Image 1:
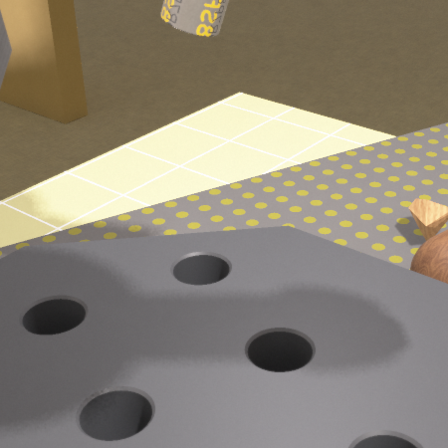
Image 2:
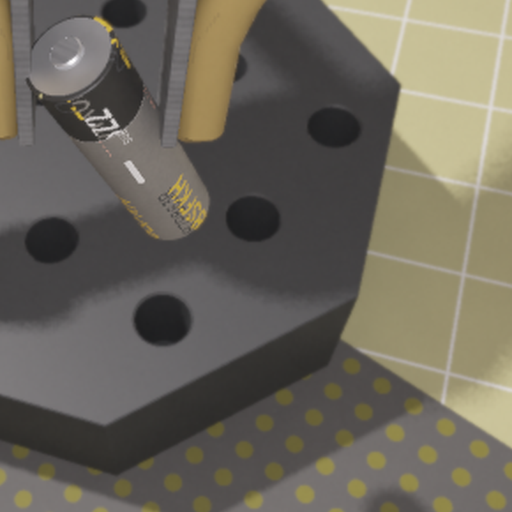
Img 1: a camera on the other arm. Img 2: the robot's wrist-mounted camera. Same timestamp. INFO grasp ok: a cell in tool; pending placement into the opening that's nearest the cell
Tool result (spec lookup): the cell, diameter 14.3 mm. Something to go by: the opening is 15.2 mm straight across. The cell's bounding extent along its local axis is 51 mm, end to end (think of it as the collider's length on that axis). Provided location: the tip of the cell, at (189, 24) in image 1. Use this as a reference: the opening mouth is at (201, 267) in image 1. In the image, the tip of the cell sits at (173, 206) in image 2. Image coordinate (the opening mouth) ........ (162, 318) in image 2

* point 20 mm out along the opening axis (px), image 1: (197, 202)
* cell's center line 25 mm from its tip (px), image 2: (129, 143)
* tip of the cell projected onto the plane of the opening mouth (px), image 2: (173, 341)
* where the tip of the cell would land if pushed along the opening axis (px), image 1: (202, 253)

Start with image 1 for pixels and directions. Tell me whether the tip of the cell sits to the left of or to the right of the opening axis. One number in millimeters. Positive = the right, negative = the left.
0.5

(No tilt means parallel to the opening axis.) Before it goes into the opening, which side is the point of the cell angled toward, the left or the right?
It's angled toward the left.

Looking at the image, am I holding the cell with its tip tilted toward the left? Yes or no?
Yes

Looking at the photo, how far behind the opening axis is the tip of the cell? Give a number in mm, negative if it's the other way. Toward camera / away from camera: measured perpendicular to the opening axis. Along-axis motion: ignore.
7.1

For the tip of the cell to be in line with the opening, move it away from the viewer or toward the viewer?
toward

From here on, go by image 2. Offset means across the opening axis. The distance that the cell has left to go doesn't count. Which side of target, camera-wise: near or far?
Near.

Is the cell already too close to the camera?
Yes
